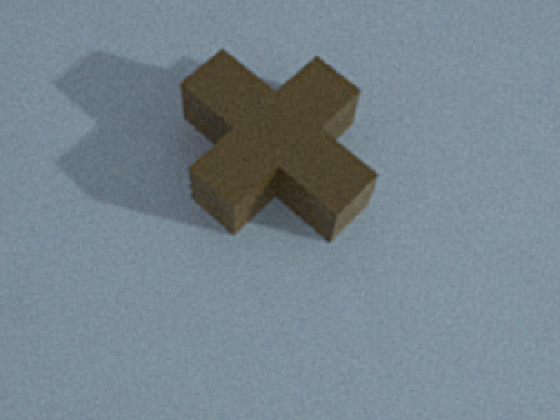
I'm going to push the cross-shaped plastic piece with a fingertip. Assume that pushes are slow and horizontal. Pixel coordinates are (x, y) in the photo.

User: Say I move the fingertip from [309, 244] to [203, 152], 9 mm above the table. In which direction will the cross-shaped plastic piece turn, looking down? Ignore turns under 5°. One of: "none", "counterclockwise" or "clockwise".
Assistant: clockwise
